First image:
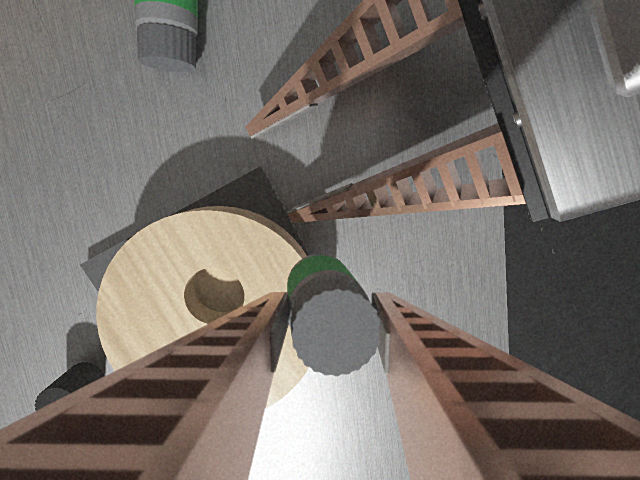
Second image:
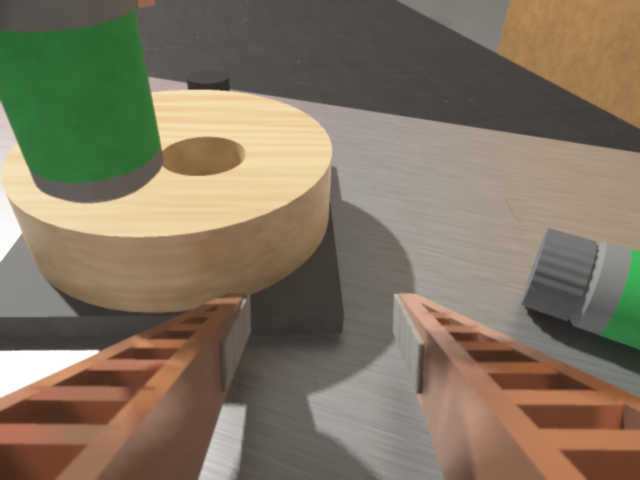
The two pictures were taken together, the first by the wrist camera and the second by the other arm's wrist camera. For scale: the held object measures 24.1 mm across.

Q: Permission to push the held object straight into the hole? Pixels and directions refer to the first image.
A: Not yet. Swing the held object's tail end 2 deg left and 2 deg away from the camera, pivoting on its leading end. Move the held object 37.6 mm left and 23.7 mm away from the camera. Then slide it straight in.
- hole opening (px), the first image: [214, 296]
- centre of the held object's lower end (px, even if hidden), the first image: [318, 283]
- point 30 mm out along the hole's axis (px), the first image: [195, 322]
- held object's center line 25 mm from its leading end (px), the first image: [325, 303]
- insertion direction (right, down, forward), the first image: [-0.05, -0.18, 0.98]
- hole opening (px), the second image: [203, 154]
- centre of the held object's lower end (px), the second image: [103, 174]
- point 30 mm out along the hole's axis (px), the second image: [190, 49]
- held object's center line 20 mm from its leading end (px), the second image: [74, 75]
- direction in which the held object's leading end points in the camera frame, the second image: [-0.03, 0.77, 0.64]
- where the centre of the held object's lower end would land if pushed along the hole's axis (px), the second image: [121, 243]
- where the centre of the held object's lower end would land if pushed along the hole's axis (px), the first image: [317, 272]
